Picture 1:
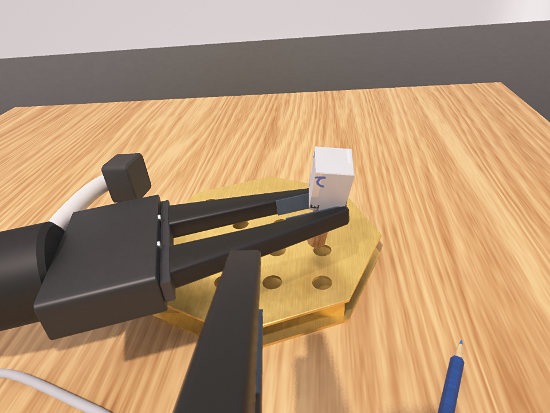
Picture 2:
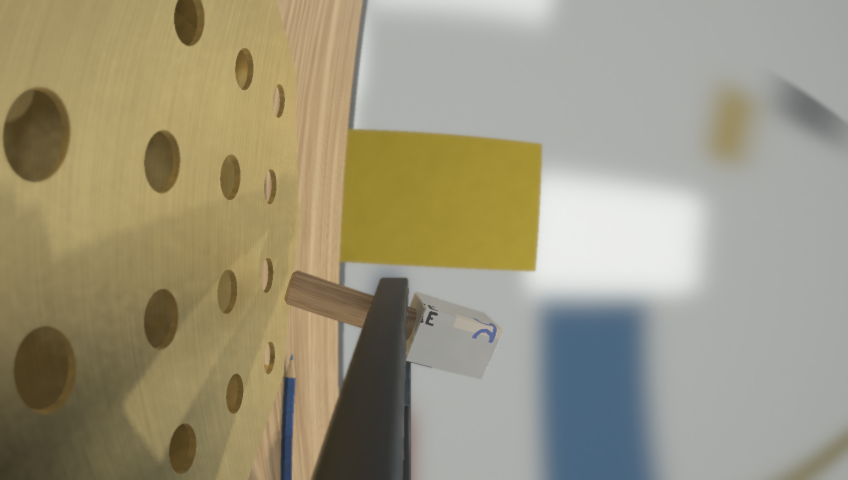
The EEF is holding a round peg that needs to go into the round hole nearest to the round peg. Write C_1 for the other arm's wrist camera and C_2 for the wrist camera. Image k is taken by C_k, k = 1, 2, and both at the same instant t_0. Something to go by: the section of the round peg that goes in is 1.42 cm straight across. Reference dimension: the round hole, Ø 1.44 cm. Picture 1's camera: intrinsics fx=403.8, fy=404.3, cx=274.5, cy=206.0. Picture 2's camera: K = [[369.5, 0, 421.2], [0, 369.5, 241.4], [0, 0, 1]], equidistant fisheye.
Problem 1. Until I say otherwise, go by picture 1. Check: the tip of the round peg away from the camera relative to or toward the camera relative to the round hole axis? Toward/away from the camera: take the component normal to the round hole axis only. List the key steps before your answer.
Picture 1: tip at (316, 241), round hole at (322, 250)
Picture 2: tip at (289, 286), round hole at (267, 275)
Let g be the gap along the axis, d the offset away from picture 1's camera, and s the offset to the right in picture 1
s ≈ -4.7 mm
In picture 1 it looks 6.9 mm out along the axis: 0.77 g + 0.64 d + 0.01 s = 6.9
In picture 2 it looks 3.5 mm across the axis (down is positive): -0.98 d - 0.2 s = 3.5
Solving: g = 11.2 mm, d = -2.6 mm
=> Toward

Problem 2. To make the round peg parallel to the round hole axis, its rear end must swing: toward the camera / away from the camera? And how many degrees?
Away, 17°

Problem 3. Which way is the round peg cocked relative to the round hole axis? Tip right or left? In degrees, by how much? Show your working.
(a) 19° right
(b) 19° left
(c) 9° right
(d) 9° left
Tip at (316, 241)
50 mm back along its center line: (325, 199)
If it were straight, that would be at (313, 185)
The difference has a component of 11.1 px right
At about 1.45 px/mm, that's 11.1 / 1.45 = 7.7 mm
Its rear end leans asin(7.7 / 50) = 9° that way, so its tip points left
=> d

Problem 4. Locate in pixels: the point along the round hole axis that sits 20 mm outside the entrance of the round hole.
(321, 229)

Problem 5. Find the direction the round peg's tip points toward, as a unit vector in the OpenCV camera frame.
[-0.05, 0.64, 0.77]

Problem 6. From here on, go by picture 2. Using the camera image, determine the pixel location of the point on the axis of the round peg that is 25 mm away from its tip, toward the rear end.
(348, 305)

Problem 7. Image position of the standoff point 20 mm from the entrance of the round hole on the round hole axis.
(313, 278)

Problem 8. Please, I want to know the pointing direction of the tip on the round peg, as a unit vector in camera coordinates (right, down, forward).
[-0.92, -0.32, -0.22]

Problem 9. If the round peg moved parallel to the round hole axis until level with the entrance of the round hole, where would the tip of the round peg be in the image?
(263, 283)

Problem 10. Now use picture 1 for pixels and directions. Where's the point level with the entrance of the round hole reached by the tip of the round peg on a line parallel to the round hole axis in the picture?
(316, 252)
